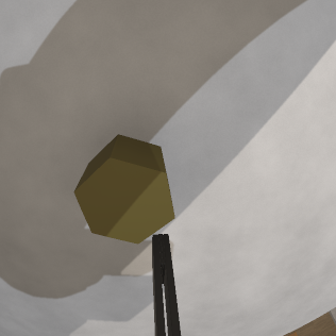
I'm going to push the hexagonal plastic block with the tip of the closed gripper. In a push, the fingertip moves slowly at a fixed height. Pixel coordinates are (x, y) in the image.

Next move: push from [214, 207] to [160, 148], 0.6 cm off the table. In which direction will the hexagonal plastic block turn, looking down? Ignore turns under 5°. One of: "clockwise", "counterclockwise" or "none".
counterclockwise
